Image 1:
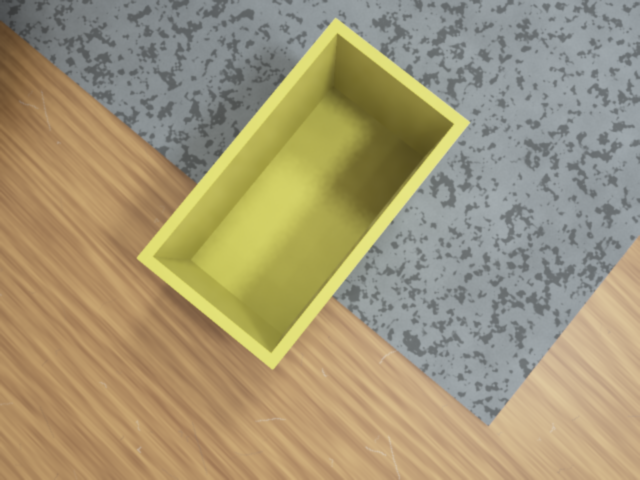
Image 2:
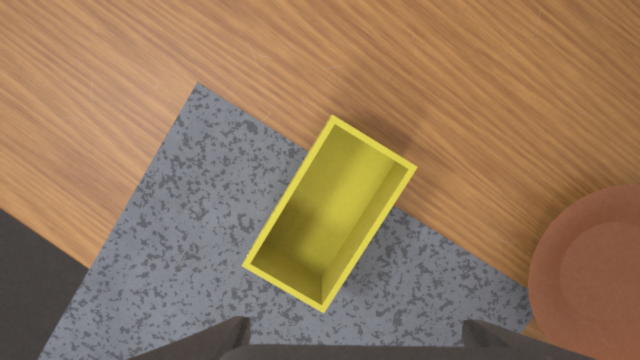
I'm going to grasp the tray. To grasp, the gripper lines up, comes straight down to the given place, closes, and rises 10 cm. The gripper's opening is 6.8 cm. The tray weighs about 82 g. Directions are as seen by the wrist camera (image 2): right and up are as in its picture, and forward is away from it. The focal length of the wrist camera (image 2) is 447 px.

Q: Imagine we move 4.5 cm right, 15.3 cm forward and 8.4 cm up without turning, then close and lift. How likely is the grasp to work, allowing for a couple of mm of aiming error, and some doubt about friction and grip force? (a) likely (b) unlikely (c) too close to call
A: b
